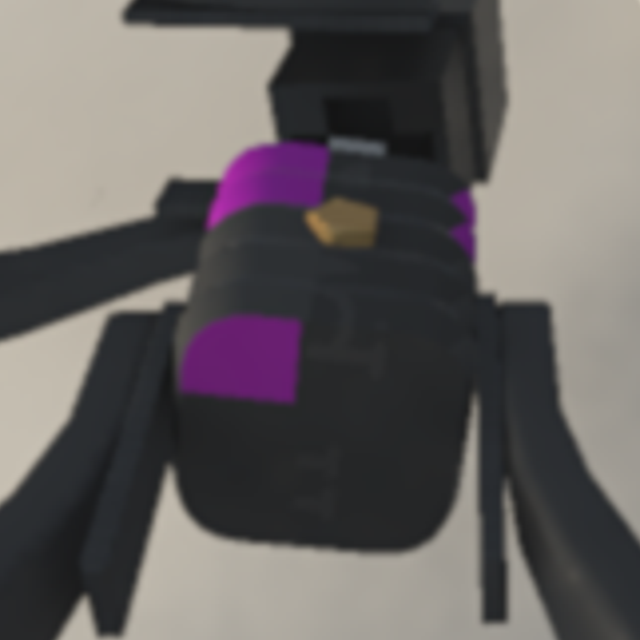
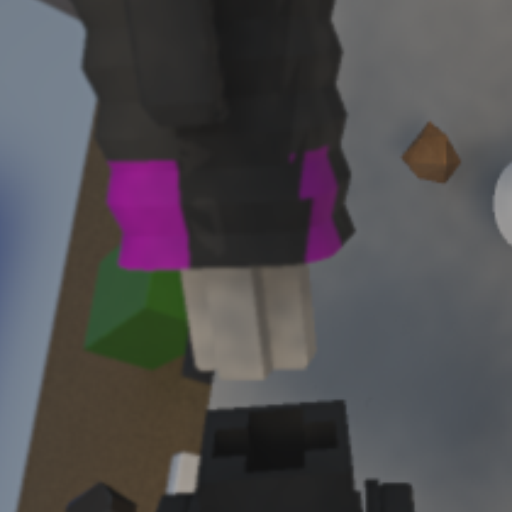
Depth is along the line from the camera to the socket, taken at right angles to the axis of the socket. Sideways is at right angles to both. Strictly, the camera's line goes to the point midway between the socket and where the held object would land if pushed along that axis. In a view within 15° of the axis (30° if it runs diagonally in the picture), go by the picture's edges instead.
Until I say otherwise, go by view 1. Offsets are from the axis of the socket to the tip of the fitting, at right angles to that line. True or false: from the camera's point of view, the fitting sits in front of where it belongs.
True

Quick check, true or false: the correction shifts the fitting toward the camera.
False

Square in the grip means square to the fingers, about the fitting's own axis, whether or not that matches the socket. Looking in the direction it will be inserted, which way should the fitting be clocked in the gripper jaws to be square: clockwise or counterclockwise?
Counterclockwise

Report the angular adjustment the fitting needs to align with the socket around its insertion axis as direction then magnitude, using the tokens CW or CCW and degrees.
CCW 13

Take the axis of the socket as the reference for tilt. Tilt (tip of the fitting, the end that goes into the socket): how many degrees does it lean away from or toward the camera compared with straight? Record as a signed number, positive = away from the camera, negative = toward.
4°

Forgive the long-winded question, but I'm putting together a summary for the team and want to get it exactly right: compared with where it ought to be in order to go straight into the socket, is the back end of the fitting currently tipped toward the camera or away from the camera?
Toward

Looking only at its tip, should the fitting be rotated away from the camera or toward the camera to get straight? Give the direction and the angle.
Toward the camera, 4°

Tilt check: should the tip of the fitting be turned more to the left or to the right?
right
